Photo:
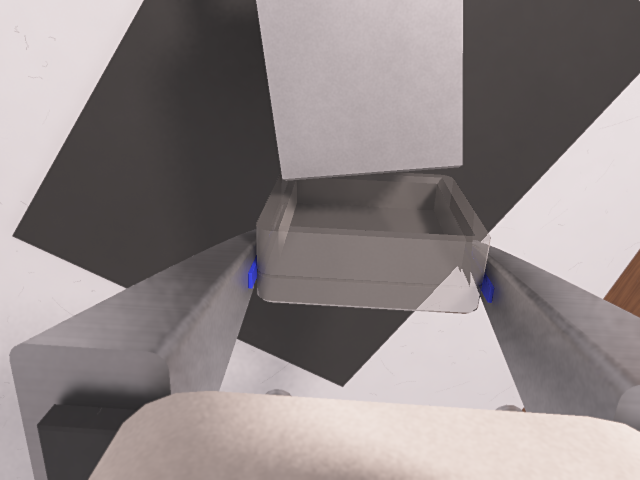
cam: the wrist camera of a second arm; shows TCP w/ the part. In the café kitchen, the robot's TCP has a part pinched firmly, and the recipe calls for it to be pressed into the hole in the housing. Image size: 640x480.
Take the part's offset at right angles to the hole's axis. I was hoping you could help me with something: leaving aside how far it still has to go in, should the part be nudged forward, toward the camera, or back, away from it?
forward
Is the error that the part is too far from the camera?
Yes
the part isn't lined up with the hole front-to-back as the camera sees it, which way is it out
back, away from the camera
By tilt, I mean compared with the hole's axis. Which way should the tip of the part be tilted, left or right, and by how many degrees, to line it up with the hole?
Left, 8 degrees
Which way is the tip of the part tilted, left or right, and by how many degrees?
Right, 8 degrees
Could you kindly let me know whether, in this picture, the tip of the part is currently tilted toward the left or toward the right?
The tip is tilted toward the right.
